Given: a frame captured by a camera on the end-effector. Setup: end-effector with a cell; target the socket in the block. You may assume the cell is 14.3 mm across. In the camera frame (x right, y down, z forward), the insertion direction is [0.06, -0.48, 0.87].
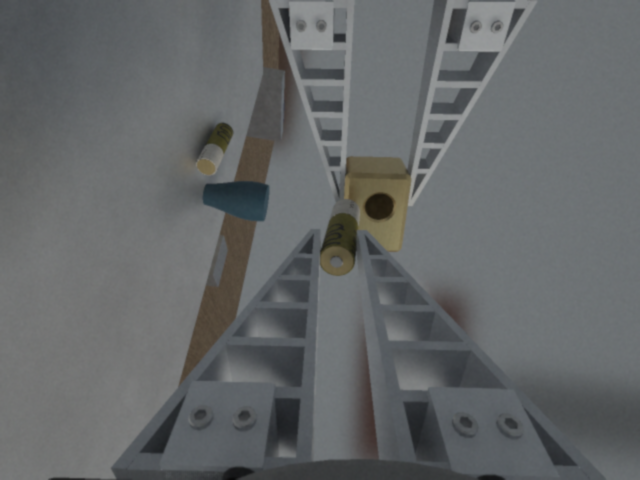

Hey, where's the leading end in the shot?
[346, 211]
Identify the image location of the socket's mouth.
[379, 207]
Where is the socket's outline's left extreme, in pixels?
[364, 209]
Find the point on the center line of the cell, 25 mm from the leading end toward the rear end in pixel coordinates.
[342, 232]
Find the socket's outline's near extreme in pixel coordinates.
[378, 194]
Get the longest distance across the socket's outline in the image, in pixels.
30 px
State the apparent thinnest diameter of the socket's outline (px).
26 px
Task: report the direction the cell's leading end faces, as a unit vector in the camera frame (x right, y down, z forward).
[0.15, -0.45, 0.88]
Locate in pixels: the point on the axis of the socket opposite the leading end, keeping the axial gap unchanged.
[381, 215]
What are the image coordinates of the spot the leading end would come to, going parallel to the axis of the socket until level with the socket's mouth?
[345, 204]
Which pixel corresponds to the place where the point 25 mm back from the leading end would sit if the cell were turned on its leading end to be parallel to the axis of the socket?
[346, 234]
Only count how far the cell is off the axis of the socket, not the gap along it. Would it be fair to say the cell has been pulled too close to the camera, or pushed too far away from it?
pulled
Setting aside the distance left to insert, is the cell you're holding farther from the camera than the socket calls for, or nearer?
Nearer
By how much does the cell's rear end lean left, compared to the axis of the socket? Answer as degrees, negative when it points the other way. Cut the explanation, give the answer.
4
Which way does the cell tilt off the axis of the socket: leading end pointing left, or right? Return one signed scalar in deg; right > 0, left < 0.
4
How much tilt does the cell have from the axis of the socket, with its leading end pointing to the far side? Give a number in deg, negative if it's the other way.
3
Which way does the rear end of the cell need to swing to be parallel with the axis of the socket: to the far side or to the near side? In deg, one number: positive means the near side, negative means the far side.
-3
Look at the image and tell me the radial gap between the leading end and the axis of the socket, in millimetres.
18.1 mm
